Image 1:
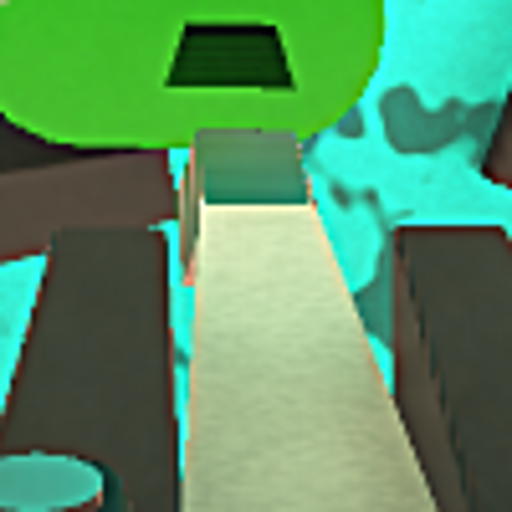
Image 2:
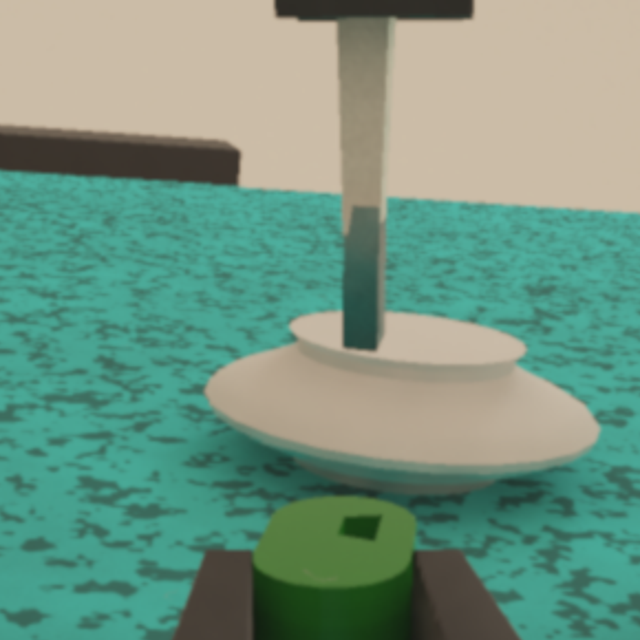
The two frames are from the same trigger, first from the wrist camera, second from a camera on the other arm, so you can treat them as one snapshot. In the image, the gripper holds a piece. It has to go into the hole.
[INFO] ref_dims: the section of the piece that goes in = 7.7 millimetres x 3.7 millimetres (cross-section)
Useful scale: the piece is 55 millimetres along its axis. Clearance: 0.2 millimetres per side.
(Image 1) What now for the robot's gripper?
It's lined up and straight, so guide it straight in.
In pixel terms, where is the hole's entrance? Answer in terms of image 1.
(230, 56)
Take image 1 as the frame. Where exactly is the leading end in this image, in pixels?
(245, 160)
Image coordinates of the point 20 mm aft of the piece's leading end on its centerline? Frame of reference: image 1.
(264, 289)
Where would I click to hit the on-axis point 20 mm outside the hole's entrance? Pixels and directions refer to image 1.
(244, 157)
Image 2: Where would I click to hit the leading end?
(363, 344)
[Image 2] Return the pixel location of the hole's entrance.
(359, 526)
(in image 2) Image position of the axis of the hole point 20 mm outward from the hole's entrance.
(361, 344)
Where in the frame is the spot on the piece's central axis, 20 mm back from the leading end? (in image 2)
(365, 149)
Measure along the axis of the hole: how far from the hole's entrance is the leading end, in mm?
20 mm
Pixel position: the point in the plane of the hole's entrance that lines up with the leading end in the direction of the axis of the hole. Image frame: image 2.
(361, 526)
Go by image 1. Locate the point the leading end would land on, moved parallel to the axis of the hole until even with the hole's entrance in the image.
(230, 58)
